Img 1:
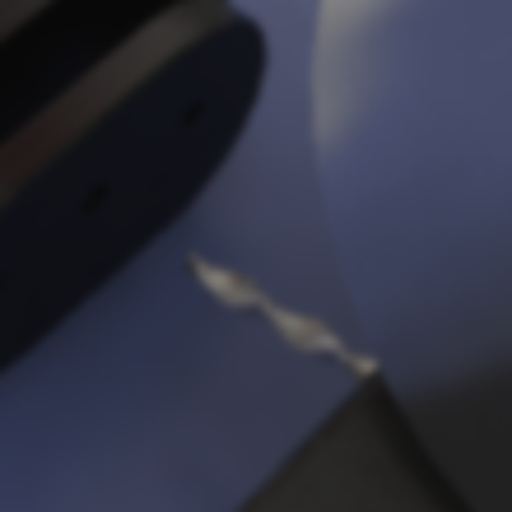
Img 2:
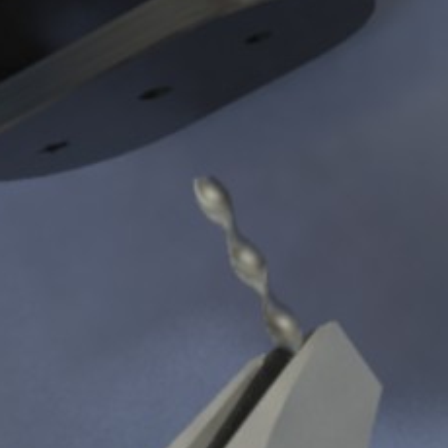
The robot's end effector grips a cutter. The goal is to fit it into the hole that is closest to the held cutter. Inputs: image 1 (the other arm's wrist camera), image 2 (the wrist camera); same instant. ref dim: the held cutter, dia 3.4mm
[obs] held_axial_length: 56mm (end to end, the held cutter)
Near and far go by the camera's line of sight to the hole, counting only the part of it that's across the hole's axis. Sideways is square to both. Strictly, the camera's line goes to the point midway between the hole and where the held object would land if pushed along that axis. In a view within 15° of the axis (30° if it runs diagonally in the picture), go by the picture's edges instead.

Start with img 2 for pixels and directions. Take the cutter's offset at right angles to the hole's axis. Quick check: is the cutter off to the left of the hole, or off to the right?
It's off to the right.
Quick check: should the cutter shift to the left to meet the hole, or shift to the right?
It should shift to the left.
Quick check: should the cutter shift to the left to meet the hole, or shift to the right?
It should shift to the left.
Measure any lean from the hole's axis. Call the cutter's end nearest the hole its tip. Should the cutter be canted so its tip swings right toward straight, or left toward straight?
Right
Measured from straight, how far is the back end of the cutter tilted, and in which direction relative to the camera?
3°, toward the camera
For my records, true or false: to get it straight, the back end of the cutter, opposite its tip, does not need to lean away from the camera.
False
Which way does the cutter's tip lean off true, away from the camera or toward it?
Away
